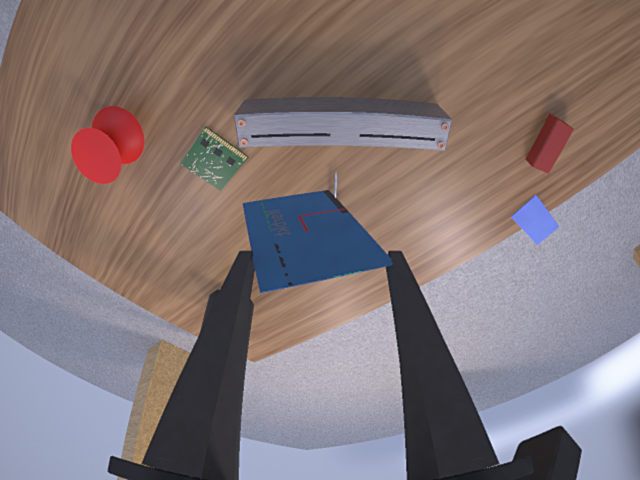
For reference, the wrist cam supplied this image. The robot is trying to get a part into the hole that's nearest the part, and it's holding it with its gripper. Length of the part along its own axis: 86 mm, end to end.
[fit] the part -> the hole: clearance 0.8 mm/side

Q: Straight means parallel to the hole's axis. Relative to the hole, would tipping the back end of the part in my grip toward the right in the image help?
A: No

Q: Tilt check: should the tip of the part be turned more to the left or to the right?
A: right

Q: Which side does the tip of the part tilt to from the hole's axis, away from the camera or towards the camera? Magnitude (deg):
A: Away, 17°

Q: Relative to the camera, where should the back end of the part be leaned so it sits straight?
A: Away from the camera

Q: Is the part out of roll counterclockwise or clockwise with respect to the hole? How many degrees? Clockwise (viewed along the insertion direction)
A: 0°

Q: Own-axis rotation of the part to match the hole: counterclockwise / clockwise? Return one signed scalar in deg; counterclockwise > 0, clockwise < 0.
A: 0

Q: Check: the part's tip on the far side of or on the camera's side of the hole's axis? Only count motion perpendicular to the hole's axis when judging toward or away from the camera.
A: Far side

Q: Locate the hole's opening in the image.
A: [290, 135]

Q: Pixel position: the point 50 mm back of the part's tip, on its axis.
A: [307, 234]

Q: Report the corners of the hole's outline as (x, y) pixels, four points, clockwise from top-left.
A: [250, 135], [330, 133], [330, 136], [251, 138]

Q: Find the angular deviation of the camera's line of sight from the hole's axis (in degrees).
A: 25°

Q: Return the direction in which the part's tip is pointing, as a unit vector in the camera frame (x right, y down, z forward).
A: [-0.29, -0.48, 0.83]

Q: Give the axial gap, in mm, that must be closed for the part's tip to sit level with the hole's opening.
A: 45 mm

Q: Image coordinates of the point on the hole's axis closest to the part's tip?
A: [284, 167]

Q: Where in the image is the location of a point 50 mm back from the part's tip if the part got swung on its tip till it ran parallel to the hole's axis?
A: [278, 256]

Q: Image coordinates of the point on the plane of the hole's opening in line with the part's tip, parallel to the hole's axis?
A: [291, 160]
